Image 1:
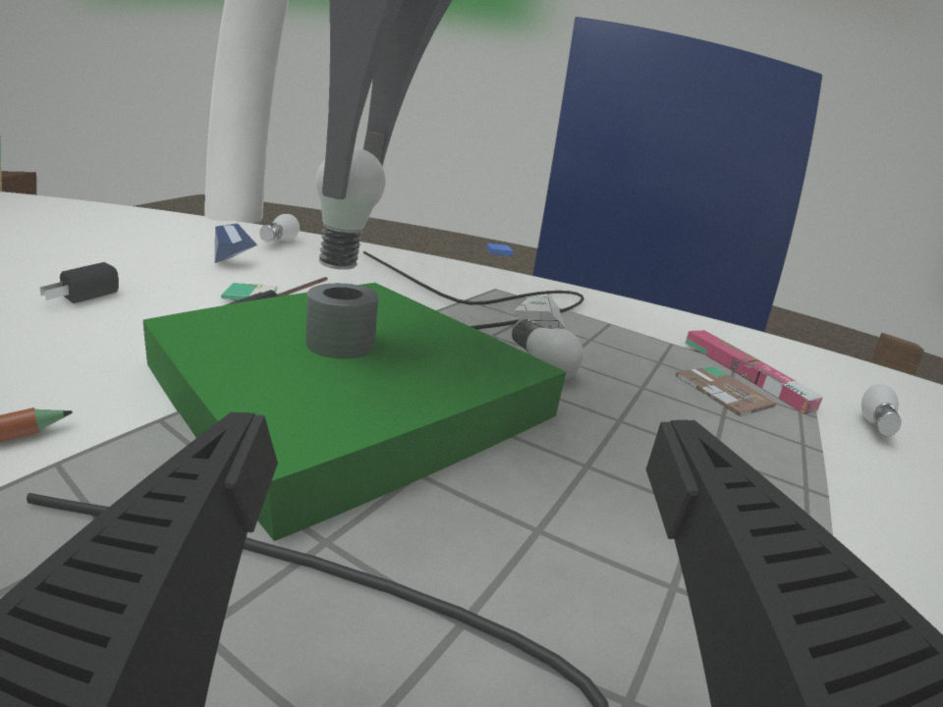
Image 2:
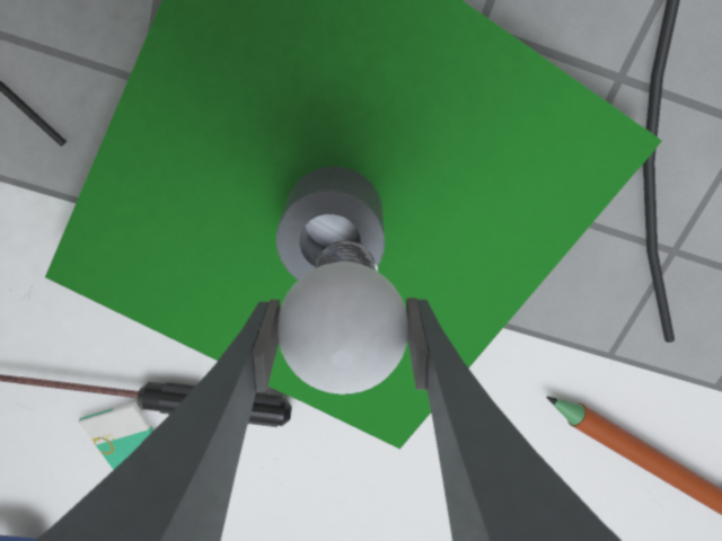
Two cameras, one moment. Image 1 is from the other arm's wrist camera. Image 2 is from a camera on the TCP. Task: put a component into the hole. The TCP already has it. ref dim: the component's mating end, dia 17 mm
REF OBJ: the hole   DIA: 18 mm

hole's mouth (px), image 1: [343, 293]
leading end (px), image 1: [337, 263]
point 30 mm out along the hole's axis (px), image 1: [347, 225]
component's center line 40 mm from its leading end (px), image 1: [352, 170]
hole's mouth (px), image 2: [330, 243]
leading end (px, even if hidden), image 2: [346, 269]
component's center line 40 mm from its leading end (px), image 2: [342, 338]
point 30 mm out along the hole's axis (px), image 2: [323, 292]
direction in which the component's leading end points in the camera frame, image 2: [-0.01, -0.36, 0.93]
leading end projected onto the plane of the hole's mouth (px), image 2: [347, 247]
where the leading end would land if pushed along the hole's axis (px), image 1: [335, 295]
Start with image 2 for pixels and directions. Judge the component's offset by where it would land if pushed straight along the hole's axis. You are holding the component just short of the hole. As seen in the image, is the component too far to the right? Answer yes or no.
Yes
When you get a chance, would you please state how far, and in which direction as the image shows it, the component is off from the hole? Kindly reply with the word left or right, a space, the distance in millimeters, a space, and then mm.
right 5.2 mm
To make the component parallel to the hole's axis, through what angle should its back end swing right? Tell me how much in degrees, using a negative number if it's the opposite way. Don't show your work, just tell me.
0
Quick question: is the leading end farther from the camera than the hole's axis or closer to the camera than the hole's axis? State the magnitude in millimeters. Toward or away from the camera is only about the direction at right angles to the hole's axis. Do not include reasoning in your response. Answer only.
farther, 0.6 mm
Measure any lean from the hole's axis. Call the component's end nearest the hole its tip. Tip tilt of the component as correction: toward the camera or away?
As correction, the tip should be tilted 5° toward the camera.
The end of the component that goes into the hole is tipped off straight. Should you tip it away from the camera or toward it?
toward
